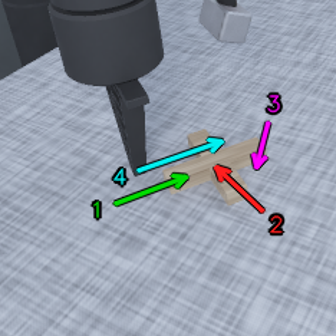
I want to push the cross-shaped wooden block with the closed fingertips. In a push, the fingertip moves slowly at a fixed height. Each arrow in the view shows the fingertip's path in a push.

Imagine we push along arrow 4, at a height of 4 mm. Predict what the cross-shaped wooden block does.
It slides, and turns clockwise by about 35° (seen from above).
